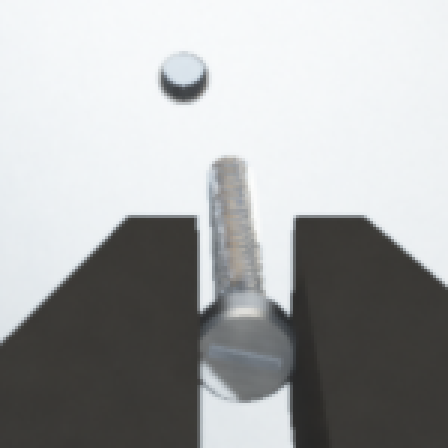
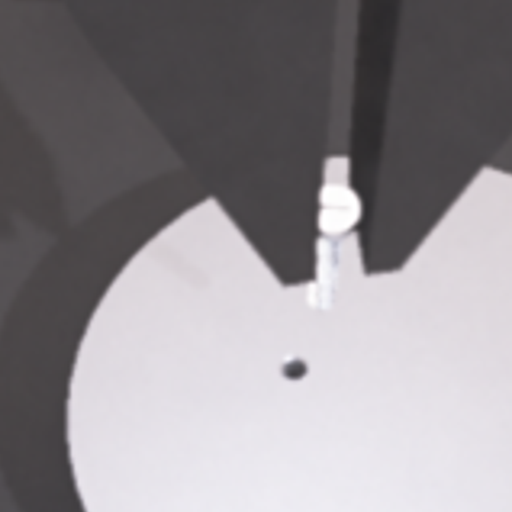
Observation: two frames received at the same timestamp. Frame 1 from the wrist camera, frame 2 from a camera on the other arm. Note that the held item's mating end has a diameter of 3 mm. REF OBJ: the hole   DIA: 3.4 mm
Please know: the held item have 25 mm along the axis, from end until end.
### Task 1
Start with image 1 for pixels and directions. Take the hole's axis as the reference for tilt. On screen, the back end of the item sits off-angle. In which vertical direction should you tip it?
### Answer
Up

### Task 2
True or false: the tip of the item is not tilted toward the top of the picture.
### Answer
False

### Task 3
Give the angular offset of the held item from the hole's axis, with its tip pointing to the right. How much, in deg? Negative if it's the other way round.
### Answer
-1

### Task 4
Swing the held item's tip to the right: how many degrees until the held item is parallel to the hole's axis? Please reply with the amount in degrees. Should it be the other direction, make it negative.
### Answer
1

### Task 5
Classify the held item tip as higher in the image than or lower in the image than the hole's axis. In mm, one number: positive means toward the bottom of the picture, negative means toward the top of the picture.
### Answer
4.7

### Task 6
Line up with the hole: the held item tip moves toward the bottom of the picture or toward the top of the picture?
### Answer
Up

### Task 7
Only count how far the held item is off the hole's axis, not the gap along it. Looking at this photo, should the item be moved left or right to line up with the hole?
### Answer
It should be moved left.

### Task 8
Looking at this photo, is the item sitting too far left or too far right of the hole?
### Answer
It's sitting too far right.
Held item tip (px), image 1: [229, 174]
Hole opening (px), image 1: [183, 78]
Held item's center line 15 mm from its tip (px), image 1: [237, 273]
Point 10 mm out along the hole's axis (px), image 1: [183, 88]
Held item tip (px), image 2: [321, 299]
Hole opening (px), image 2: [294, 368]
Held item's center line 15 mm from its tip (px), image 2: [328, 248]
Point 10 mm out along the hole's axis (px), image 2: [292, 323]
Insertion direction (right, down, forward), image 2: [0.03, 0.52, 0.86]
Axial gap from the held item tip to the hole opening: 20.5 mm
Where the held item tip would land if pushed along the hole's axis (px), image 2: [322, 394]
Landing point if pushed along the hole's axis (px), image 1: [223, 140]

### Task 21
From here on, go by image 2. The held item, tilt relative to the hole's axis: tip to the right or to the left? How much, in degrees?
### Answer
3 degrees left
